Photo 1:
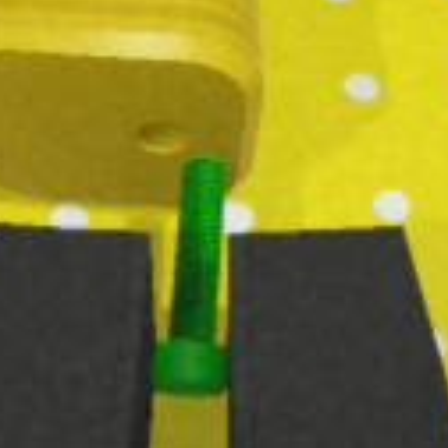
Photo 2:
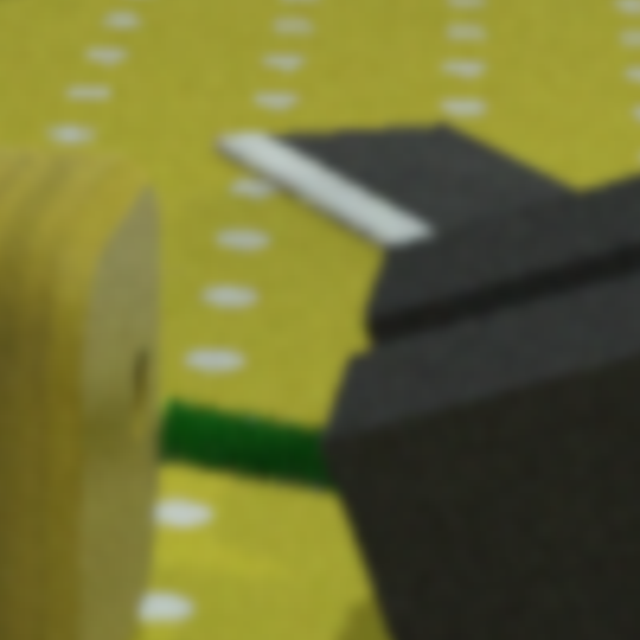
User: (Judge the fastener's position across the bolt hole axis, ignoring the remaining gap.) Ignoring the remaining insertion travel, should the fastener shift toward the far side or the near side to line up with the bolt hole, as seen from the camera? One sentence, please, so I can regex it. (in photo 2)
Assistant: It should shift toward the near side.
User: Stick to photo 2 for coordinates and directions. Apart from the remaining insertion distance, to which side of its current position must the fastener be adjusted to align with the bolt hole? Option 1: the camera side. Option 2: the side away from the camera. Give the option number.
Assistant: 1
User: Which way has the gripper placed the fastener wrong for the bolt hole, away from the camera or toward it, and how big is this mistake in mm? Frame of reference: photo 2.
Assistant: Away from the camera, 4.6 mm.
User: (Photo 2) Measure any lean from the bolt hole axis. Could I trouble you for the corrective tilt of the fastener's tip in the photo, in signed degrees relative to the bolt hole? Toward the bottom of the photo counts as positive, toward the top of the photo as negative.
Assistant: +6°
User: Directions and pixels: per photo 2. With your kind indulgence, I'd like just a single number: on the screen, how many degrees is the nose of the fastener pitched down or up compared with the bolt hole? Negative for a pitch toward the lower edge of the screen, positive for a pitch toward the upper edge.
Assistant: +6°
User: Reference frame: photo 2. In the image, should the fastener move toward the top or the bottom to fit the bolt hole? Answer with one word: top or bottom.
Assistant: top
